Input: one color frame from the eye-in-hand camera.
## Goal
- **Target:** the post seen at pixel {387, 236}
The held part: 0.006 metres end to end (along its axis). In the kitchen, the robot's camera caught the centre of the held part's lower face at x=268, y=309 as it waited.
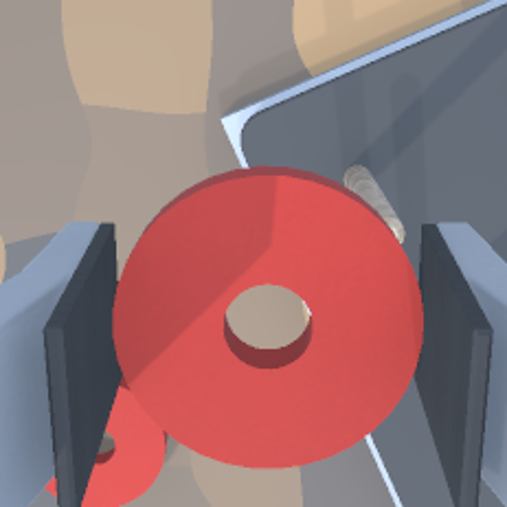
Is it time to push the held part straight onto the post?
Not yet. Move the held part 22.7 mm right and 11.8 mm away from the camera. Then guide it straight on.
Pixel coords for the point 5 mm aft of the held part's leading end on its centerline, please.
x=268, y=323
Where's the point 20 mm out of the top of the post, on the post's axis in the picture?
x=403, y=266
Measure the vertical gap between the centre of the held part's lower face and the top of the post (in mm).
53.9 mm
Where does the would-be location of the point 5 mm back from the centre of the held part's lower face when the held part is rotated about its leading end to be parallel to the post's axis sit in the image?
x=268, y=323
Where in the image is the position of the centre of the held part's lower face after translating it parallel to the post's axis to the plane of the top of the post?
x=266, y=212
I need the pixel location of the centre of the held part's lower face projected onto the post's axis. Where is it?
x=443, y=342
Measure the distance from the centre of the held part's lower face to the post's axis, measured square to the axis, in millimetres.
25.6 mm
